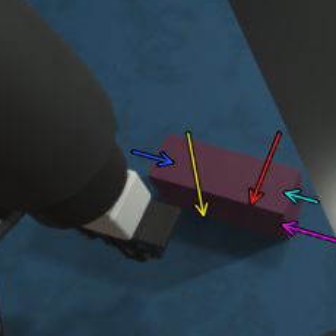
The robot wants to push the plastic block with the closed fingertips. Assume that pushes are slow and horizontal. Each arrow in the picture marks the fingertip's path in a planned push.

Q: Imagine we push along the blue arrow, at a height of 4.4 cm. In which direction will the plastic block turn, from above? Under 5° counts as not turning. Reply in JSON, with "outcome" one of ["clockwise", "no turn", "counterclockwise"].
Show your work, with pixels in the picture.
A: The push goes from (133, 151) to (171, 162).
In the picture, it goes mostly right.
The center of mass is at (229, 187). Projected to the push's height, it's at (225, 177).
The push's line passes through the center of mass.
Pushing right, through the center of mass, slides it with almost no turn.
Answer: {"outcome": "no turn"}
